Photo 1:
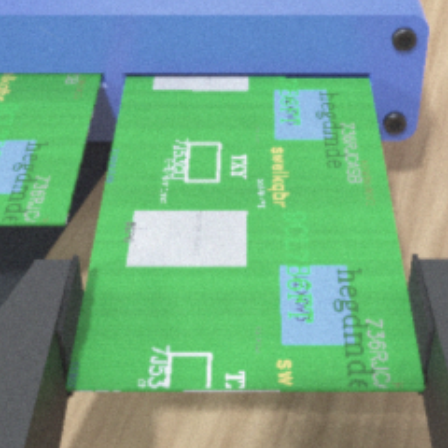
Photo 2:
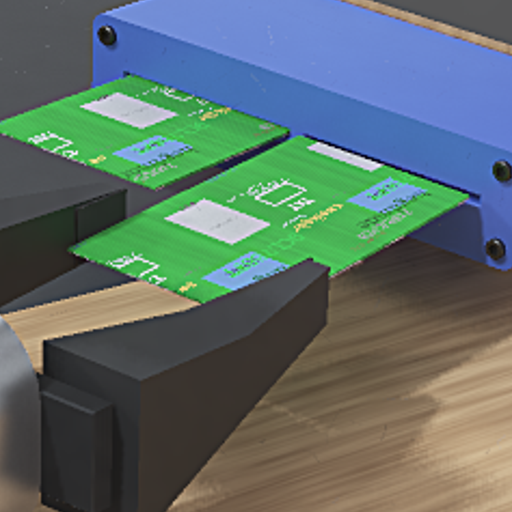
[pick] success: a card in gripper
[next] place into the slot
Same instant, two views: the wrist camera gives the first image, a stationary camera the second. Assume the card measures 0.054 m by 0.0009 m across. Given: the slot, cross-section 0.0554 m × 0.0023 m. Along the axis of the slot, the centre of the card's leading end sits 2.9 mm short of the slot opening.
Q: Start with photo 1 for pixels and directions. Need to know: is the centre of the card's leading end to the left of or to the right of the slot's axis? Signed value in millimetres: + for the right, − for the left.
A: -0.1
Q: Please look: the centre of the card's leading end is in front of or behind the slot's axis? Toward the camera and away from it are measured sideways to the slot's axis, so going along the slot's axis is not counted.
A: in front
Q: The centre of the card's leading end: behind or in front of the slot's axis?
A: in front
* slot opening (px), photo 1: [248, 79]
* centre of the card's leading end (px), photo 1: [247, 79]
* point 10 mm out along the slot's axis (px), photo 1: [248, 102]
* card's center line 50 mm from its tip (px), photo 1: [246, 230]
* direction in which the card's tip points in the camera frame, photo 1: [-0.01, -0.64, 0.77]
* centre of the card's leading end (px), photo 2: [383, 166]
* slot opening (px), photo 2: [390, 169]
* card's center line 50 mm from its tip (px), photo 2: [258, 232]
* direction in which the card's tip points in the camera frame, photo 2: [0.47, -0.38, 0.80]
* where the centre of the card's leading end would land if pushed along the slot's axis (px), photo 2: [390, 163]
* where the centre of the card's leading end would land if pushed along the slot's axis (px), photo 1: [247, 72]
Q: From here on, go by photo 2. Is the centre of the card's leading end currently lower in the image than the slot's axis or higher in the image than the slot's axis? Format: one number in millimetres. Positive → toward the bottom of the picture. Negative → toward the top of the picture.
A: -1.5
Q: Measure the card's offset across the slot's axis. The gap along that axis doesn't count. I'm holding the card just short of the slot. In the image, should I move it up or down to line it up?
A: down
